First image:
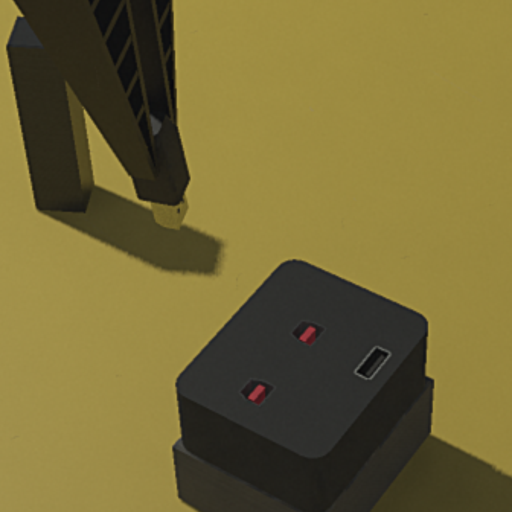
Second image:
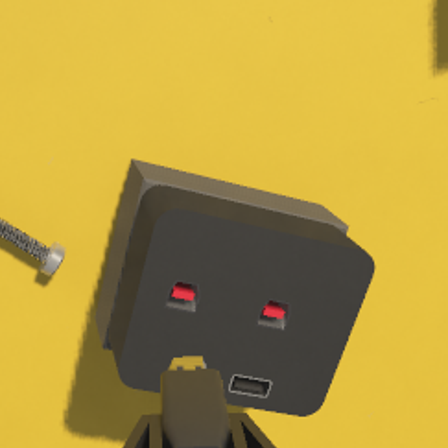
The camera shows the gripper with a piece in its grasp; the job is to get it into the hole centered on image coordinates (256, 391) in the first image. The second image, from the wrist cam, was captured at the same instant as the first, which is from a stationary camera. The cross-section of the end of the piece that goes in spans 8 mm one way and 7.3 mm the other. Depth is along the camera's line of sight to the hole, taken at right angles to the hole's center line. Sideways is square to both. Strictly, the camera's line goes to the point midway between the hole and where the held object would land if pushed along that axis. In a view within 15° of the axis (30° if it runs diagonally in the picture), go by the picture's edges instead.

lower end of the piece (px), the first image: [171, 216]
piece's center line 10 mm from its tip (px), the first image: [165, 193]
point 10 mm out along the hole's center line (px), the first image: [255, 370]
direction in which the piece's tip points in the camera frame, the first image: [0.14, 0.55, 0.82]
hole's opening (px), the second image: [183, 296]
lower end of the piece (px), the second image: [188, 373]
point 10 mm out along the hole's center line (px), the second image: [190, 308]
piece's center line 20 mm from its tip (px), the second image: [192, 418]
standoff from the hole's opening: 85 mm
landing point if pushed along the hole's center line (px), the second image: [132, 246]
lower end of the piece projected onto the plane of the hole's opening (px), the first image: [192, 415]

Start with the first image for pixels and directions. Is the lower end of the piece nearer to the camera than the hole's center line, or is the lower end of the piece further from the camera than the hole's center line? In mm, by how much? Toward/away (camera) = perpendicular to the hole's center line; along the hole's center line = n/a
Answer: 8 mm nearer

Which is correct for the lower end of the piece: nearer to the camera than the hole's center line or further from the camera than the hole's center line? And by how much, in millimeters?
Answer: 8 mm nearer

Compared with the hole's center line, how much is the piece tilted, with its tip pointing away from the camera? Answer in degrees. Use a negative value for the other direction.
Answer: 7

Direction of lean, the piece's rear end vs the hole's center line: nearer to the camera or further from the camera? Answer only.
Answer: nearer

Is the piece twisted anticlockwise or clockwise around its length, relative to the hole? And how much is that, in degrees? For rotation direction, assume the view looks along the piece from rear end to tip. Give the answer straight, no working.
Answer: 15° anticlockwise

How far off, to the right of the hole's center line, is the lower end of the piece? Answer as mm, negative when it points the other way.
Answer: -21

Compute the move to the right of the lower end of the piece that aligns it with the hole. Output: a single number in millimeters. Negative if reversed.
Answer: 21

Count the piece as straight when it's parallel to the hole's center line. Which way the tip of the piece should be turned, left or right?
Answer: It should be turned to the left.

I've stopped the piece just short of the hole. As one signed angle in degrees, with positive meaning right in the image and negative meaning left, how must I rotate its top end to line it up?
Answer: 6°

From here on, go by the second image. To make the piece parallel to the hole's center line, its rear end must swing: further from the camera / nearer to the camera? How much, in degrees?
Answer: 6° further

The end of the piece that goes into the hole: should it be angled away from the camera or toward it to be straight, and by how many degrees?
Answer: Toward the camera, 6°
